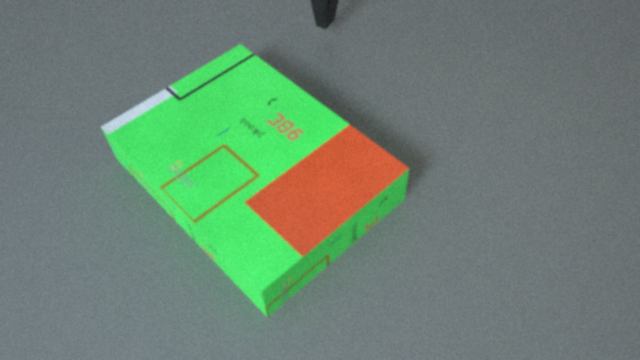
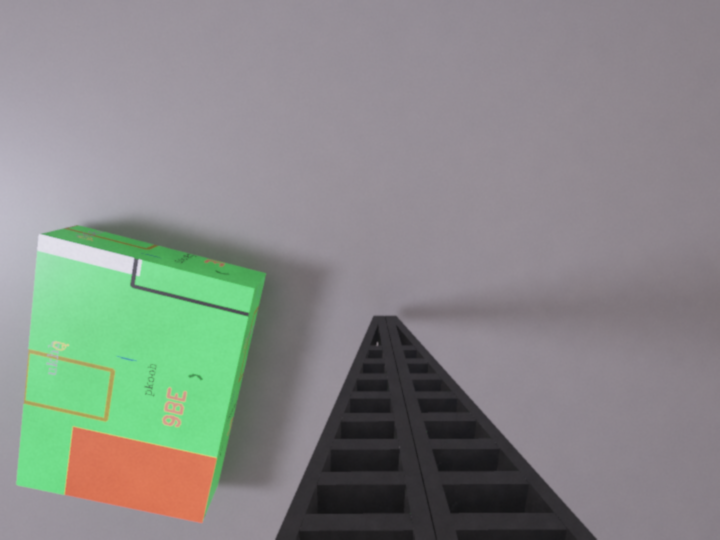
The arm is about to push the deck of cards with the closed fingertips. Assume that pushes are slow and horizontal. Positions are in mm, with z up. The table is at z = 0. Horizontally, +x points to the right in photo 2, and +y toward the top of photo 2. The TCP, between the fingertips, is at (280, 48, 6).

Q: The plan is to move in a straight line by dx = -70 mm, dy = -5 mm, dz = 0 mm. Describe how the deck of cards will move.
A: It slides, and turns counterclockwise by about 25° (seen from above).
